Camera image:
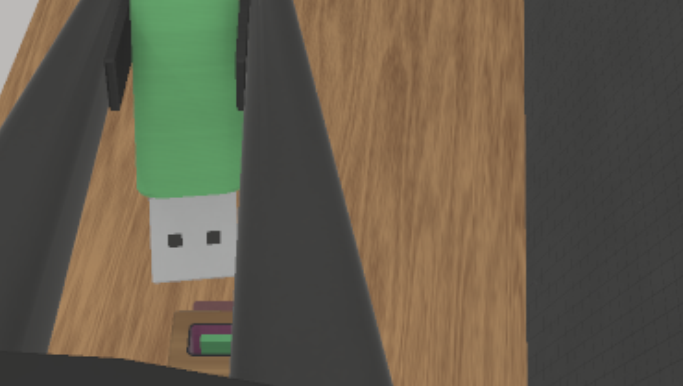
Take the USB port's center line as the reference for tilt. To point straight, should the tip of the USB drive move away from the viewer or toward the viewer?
away
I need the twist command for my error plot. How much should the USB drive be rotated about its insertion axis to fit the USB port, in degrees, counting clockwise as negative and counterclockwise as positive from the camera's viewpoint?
-9°
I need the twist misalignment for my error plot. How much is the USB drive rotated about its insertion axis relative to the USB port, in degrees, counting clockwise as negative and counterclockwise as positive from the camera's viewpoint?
9°
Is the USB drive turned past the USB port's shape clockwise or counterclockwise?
counterclockwise
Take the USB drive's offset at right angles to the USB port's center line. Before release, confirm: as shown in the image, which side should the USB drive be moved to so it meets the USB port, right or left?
Right
